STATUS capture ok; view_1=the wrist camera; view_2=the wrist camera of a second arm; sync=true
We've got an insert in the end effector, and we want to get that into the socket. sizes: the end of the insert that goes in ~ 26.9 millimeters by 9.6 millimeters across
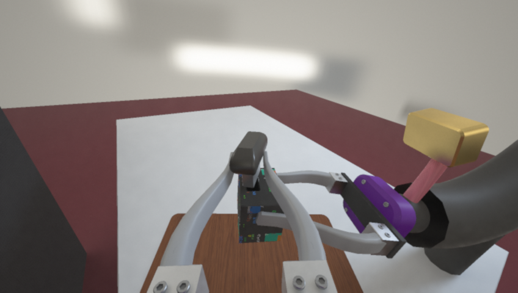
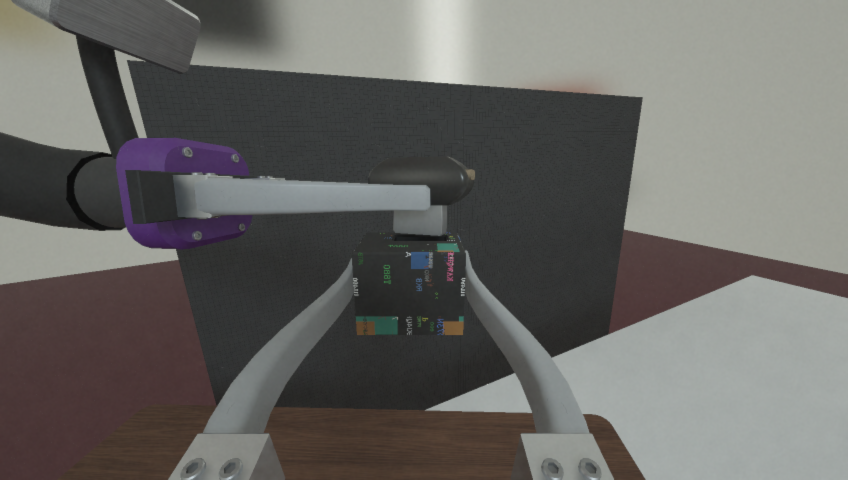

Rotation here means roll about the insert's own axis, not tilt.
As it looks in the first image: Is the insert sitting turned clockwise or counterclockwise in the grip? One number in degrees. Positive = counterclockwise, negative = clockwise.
-14

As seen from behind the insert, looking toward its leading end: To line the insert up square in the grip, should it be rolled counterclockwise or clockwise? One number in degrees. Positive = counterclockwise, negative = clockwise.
14

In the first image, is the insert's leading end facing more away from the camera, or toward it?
Away
